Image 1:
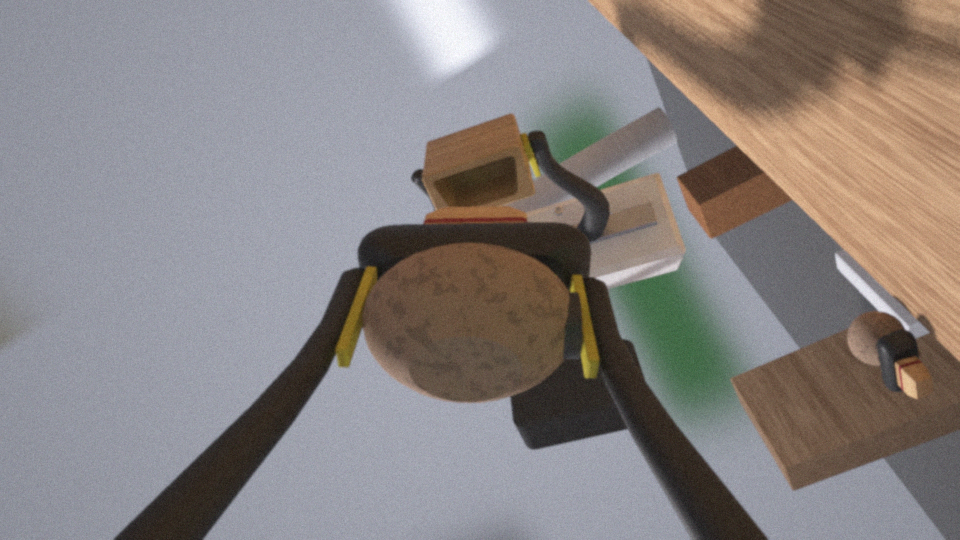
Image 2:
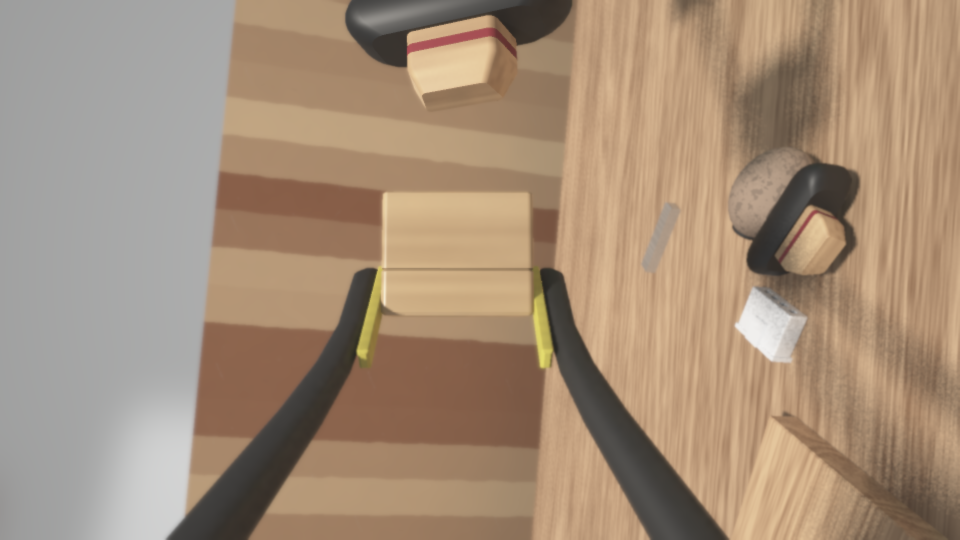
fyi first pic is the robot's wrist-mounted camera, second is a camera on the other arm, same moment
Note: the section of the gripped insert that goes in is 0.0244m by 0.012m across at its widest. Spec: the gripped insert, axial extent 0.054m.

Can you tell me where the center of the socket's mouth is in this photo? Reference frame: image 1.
(479, 186)
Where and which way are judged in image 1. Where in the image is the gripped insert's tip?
(477, 222)
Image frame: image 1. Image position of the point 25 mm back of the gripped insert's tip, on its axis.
(473, 277)
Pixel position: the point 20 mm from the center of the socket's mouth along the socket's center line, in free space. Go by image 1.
(480, 223)
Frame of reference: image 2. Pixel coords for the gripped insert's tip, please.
(459, 97)
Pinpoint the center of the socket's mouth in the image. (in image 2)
(458, 200)
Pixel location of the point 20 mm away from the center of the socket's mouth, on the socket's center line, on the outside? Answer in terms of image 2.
(459, 108)
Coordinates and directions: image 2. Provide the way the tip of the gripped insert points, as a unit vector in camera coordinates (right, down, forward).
[0.03, 0.98, -0.19]
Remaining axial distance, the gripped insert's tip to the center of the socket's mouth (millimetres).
23.5 mm
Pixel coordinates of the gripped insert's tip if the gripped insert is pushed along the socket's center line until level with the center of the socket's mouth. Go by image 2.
(459, 203)
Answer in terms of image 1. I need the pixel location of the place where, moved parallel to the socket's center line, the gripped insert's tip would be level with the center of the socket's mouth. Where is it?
(476, 178)
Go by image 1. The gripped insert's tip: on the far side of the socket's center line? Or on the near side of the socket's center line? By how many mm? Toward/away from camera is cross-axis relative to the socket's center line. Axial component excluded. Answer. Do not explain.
2.6 mm to the near side
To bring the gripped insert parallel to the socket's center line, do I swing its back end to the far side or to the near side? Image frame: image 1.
Far side
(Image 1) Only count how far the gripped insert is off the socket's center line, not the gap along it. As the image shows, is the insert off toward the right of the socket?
No
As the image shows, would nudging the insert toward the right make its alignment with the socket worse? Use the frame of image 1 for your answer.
No
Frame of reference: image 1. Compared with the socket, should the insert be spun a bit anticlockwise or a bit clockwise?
anticlockwise
